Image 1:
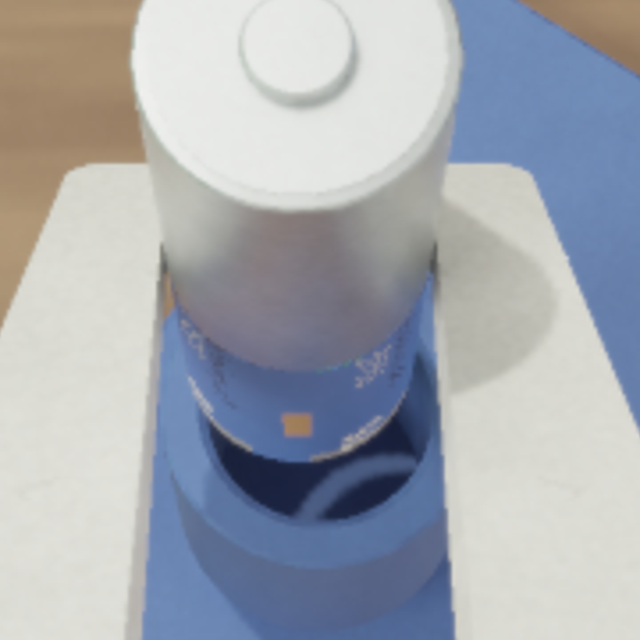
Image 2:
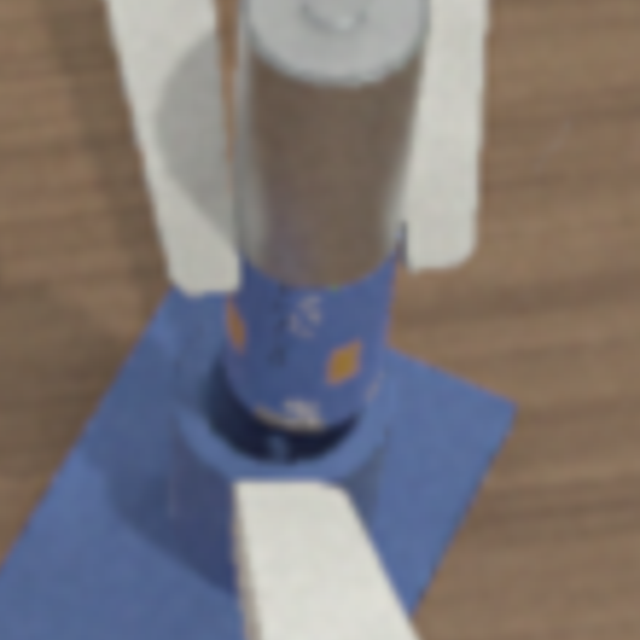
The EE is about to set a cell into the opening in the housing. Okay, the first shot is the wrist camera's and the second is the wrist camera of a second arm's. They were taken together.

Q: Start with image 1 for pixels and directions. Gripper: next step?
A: Shift the cell 2 mm right and 2 mm down in the image. Then slide it straight in.
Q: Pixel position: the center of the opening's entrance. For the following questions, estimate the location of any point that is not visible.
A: [320, 405]
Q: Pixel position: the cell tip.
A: [299, 349]
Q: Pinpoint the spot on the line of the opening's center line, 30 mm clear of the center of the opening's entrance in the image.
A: [322, 301]
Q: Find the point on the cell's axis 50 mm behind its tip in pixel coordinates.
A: [297, 141]
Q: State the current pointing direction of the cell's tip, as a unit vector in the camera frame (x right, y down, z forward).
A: [0.00, 0.37, 0.93]
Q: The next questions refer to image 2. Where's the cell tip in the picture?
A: [303, 362]
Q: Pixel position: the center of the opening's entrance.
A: [282, 392]
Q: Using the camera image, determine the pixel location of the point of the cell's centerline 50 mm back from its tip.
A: [326, 102]
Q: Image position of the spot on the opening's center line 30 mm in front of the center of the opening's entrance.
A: [294, 259]
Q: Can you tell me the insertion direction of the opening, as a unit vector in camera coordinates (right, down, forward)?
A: [0.05, 0.51, 0.86]
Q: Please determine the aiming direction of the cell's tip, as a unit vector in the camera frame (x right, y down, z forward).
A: [0.05, 0.53, 0.85]
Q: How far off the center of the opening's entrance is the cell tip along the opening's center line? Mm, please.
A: 10 mm
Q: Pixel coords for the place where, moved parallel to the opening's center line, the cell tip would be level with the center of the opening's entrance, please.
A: [298, 405]
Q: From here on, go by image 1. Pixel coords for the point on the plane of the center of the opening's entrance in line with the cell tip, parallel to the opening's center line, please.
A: [299, 382]
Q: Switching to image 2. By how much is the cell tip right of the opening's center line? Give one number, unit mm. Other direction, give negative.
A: 2
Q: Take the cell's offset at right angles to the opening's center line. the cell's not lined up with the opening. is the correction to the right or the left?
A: to the left
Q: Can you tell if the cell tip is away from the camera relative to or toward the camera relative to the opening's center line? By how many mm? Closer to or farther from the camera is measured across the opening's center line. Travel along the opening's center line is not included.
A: toward, 2 mm
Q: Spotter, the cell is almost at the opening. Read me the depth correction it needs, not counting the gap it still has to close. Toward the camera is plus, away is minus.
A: -2 mm
